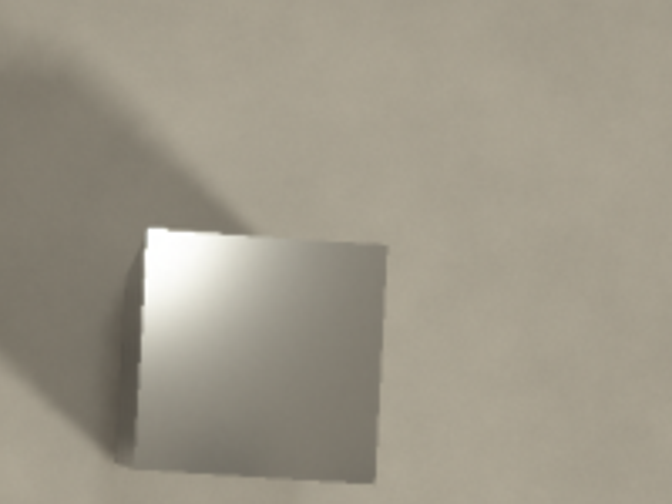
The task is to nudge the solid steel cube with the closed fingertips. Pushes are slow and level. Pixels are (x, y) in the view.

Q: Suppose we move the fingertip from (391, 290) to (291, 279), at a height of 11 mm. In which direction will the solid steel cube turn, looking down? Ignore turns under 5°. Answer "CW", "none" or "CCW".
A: CCW
